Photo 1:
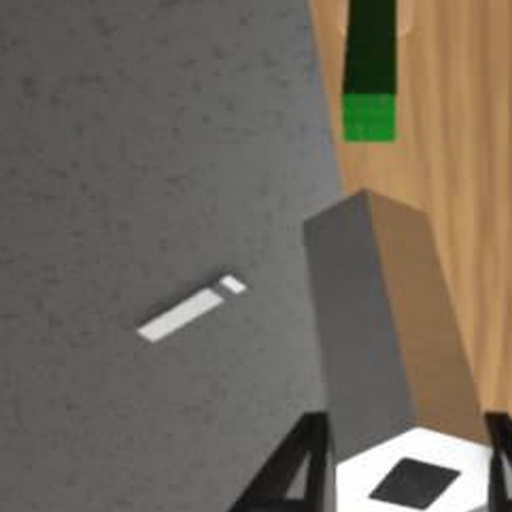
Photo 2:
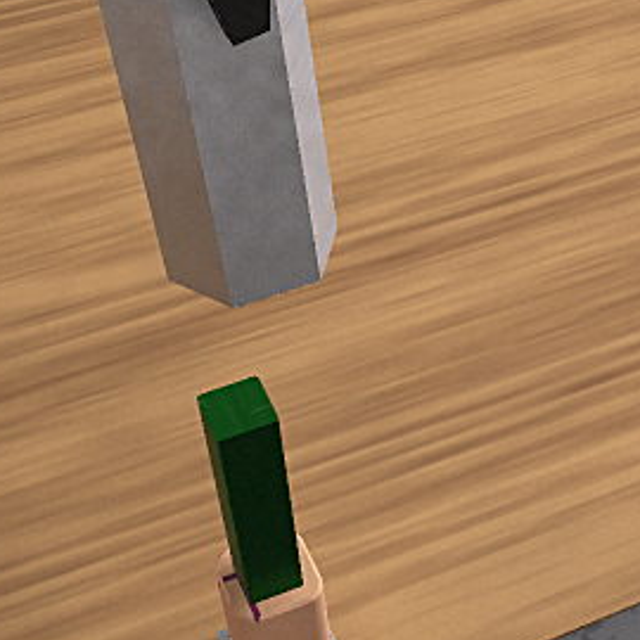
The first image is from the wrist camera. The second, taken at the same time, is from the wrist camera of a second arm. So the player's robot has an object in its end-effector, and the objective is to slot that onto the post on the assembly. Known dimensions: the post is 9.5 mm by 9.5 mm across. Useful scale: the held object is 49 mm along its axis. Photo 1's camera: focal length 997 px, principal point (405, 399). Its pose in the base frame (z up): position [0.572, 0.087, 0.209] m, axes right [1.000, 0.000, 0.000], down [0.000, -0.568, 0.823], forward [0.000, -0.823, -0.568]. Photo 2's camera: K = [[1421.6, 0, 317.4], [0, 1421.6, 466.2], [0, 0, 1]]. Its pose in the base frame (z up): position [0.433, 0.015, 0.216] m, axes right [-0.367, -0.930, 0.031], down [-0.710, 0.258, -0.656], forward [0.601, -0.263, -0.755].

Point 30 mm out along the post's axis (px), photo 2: (208, 252)
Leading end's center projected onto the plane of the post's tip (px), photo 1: (368, 146)
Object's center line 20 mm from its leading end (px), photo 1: (382, 330)
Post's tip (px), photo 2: (237, 407)
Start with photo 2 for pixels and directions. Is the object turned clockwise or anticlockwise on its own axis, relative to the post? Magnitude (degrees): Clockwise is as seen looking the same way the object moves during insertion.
32 deg clockwise
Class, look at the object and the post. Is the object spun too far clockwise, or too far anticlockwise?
clockwise
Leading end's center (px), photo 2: (253, 255)
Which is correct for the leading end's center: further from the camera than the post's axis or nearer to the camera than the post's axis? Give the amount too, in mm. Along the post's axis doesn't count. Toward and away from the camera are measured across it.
1.1 mm further
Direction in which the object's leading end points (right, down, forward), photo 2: [0.13, 0.73, 0.67]
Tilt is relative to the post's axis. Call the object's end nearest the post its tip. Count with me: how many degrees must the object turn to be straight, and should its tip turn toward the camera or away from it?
9 degrees, away from the camera.
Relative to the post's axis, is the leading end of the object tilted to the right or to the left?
Right
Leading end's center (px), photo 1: (364, 244)
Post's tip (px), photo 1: (369, 118)
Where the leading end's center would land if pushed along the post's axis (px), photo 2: (275, 395)
